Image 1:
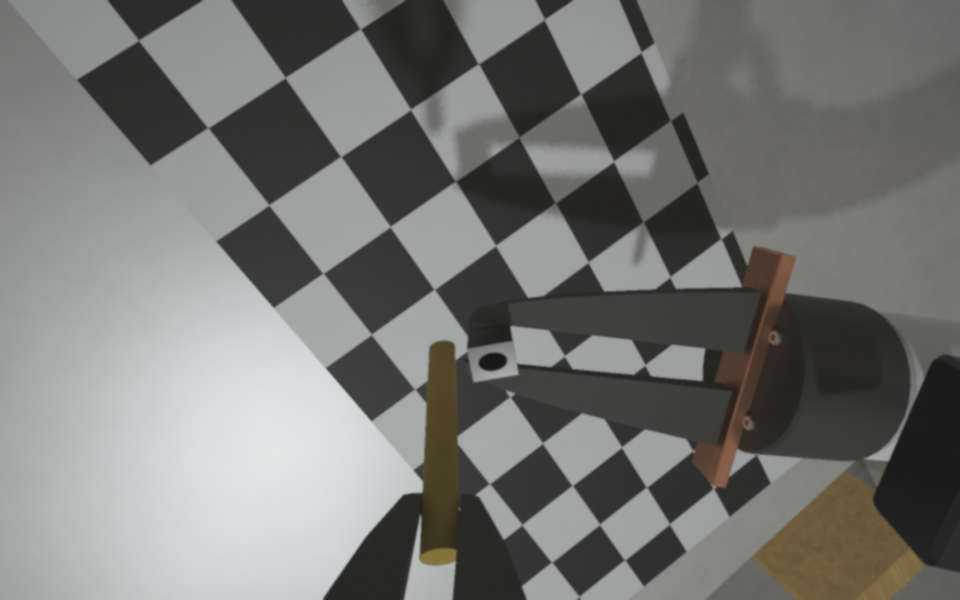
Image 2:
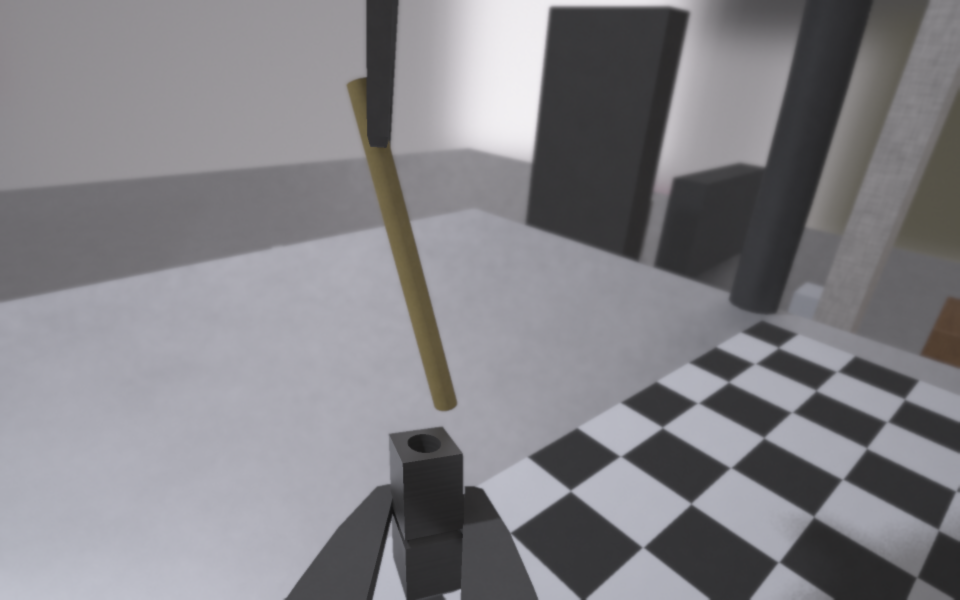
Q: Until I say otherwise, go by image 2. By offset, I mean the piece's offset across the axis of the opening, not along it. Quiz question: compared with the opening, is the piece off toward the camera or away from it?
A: Away from it
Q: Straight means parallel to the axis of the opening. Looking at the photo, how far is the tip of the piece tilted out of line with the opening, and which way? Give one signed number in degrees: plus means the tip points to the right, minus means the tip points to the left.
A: 13°
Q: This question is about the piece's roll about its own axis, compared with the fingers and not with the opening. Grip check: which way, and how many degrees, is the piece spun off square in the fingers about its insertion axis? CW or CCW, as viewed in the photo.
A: CCW 10°
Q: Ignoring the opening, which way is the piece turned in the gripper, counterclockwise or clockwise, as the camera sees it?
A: It's turned counterclockwise in the gripper.
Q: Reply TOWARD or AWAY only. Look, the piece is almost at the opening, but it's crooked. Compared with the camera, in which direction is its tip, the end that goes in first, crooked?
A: AWAY
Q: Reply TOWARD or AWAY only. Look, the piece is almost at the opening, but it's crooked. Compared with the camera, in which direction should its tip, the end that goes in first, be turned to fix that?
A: TOWARD
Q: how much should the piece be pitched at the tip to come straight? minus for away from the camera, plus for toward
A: +4°
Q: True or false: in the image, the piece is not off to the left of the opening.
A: True
